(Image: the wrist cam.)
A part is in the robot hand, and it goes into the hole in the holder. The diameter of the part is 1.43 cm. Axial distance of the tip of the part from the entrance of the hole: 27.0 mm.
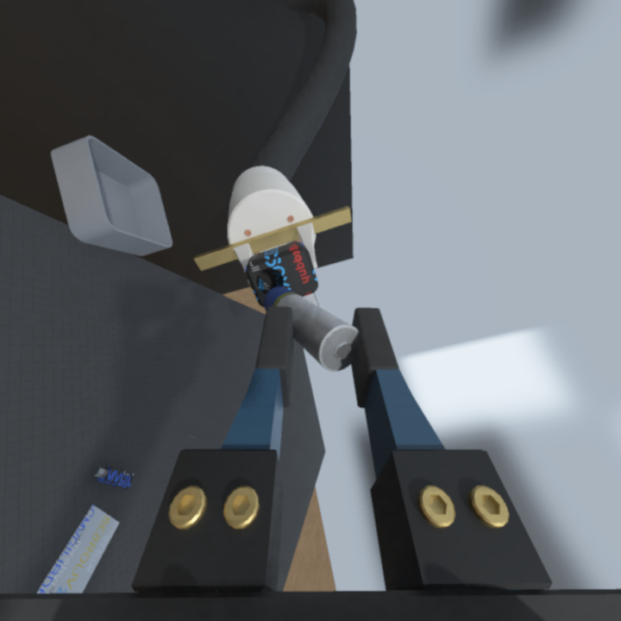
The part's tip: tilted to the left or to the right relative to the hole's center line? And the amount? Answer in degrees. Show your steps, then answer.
Tip at [279, 302]
50 mm back along its center line: [341, 349]
If it were straight, that would be at [284, 369]
The difference has a component of 59.0 px to the right
At about 3.63 px/mm, that's 59.0 / 3.63 = 16.3 mm
Its tail end leans asin(16.3 / 50) = 19° that way, so its tip points to the left
Final answer: 19° left

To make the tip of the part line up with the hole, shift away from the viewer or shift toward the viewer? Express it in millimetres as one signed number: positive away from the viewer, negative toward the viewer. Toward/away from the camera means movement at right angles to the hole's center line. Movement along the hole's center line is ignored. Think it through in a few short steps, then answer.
Tip at [279, 302], hole at [270, 281]
Gap along the axis ≈ 27.0 mm
Pushed straight in, it lands at [277, 284]
Its miss has a component of 2.8 px away from the viewer
Scale that way ≈ 1.78 px/mm
Offset = 2.8 / 1.78 = 1.6 mm
Final answer: -1.6

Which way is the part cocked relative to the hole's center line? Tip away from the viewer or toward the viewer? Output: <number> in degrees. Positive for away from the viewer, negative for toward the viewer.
+4

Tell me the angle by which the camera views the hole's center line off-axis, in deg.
16

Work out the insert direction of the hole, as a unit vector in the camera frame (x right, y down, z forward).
[-0.14, -0.39, 0.91]
